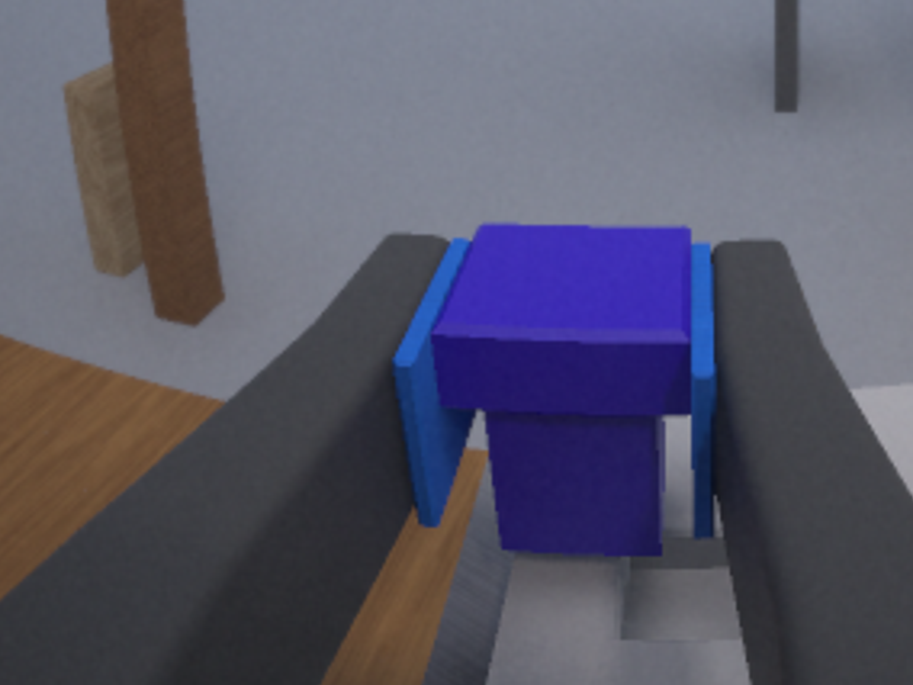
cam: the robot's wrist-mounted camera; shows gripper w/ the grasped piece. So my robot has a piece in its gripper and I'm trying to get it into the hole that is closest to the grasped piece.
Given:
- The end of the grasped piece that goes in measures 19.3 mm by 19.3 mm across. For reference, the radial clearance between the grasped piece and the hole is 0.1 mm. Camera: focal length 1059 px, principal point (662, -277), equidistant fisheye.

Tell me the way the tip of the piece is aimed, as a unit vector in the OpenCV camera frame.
[0.02, 1.00, -0.01]
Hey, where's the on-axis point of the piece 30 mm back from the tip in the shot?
(574, 320)
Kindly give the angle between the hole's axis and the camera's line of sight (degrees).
44 degrees
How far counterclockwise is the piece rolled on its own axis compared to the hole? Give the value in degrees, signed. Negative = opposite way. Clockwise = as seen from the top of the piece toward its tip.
0
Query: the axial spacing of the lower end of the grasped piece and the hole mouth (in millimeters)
6.9 mm
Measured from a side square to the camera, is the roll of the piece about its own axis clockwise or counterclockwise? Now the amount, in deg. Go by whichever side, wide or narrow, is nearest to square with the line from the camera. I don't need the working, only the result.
clockwise, 8 degrees
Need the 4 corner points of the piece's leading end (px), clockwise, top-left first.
(523, 459), (665, 463), (661, 556), (501, 550)
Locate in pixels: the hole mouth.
(703, 582)
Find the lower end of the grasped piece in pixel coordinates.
(587, 506)
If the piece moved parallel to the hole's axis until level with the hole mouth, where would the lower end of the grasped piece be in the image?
(590, 542)
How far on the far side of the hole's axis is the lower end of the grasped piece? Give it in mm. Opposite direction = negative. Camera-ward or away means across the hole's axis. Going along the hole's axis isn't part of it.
8.7
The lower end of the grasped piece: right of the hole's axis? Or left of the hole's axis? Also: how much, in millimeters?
left, 14.0 mm
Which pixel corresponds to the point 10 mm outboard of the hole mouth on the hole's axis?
(703, 529)
